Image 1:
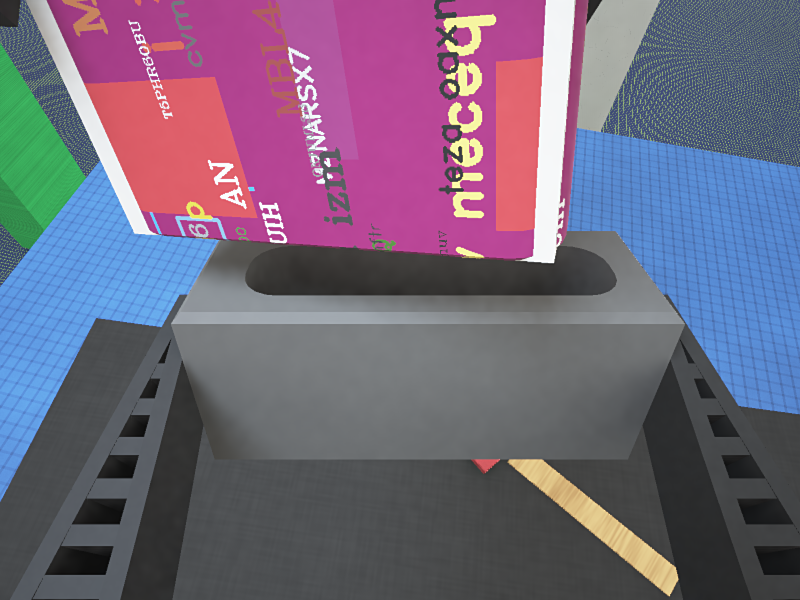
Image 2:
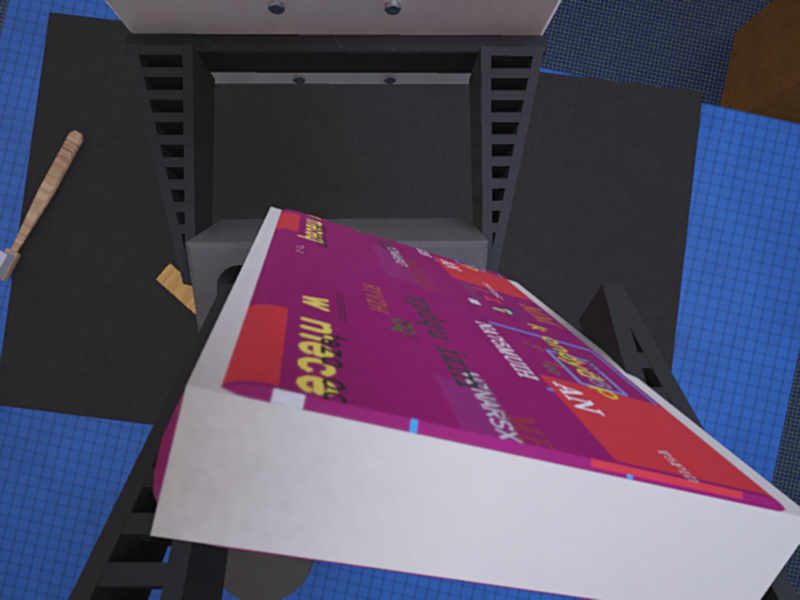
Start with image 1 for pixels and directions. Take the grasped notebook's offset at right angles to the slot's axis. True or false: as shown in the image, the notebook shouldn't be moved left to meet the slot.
True

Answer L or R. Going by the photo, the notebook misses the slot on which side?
L

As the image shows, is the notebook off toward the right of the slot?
No

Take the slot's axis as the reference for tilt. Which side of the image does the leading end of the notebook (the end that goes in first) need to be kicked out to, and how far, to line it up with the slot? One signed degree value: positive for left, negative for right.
7°

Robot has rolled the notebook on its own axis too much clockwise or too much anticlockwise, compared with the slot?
clockwise

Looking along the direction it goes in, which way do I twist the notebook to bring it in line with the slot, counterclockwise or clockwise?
Twist it 19° counterclockwise.

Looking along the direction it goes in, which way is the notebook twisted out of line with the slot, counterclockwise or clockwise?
It's twisted 19° clockwise out of line.

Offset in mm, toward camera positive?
10.6 mm

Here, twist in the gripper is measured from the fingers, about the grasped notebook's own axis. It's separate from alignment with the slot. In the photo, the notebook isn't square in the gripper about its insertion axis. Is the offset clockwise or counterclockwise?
Clockwise

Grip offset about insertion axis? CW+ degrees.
+19°

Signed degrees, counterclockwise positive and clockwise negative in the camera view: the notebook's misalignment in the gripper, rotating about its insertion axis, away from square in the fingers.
-19°
